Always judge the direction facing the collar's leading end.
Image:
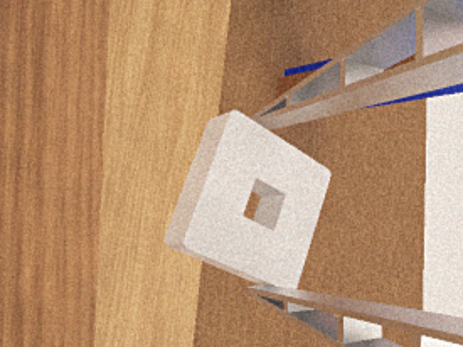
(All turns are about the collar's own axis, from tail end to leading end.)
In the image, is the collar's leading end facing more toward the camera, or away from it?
away
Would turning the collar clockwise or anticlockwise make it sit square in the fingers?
clockwise
